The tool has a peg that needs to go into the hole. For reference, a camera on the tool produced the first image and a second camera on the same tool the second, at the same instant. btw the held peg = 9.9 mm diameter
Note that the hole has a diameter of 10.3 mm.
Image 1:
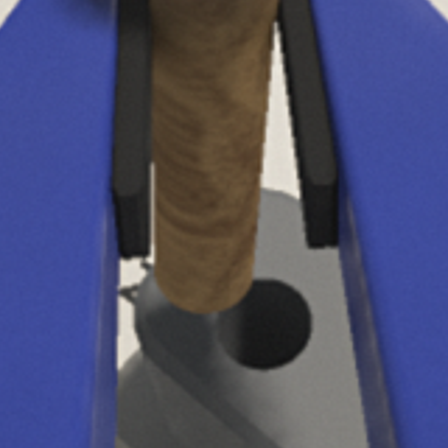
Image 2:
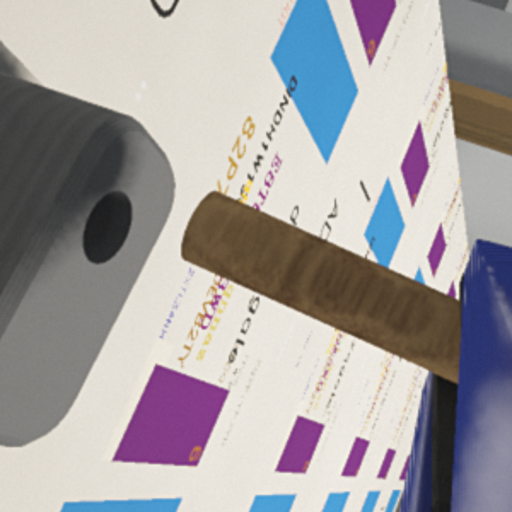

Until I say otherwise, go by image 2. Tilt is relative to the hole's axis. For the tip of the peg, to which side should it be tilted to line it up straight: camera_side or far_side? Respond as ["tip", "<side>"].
["tip", "far_side"]

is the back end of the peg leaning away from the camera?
yes

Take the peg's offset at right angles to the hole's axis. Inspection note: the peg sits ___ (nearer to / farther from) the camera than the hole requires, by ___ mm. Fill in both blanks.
Nearer to, 2.5 mm

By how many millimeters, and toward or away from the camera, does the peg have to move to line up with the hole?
2.5 mm away from the camera.

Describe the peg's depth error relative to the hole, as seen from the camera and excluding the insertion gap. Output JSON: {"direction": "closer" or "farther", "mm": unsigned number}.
{"direction": "closer", "mm": 2.5}

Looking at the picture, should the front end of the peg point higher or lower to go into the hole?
lower

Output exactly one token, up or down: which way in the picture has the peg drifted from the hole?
up
